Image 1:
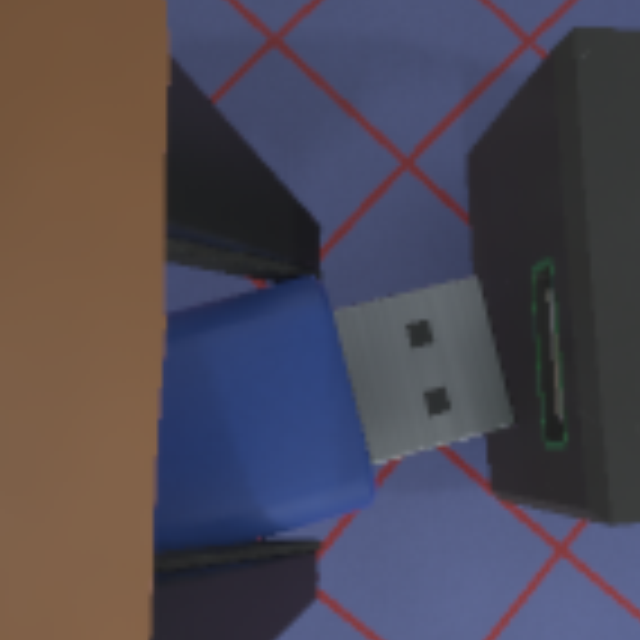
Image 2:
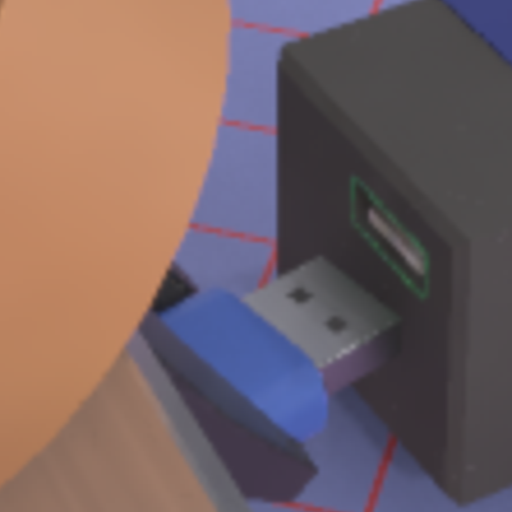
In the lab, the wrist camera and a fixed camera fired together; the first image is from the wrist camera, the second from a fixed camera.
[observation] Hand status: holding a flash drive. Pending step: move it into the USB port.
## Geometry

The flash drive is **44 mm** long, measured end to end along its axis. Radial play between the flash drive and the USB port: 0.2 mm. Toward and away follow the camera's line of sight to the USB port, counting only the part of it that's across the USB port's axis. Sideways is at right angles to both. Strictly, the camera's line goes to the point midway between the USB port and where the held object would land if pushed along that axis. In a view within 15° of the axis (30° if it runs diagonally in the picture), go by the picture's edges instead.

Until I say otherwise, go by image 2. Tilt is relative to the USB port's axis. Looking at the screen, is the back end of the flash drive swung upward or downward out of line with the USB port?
downward
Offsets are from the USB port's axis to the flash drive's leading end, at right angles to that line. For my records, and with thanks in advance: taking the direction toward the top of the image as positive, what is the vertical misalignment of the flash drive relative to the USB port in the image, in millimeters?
-5 mm
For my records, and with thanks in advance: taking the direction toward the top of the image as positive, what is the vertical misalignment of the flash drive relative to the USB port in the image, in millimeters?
-5 mm
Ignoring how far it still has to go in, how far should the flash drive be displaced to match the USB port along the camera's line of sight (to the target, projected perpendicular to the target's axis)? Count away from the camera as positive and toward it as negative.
-7 mm
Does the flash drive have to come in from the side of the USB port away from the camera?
Yes
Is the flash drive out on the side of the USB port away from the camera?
Yes
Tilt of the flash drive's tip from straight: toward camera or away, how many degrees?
Away, 7°
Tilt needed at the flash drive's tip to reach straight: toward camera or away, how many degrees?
Toward, 7°
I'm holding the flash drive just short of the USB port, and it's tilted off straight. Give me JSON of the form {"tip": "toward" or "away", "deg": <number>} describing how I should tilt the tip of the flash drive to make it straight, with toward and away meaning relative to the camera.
{"tip": "toward", "deg": 7}
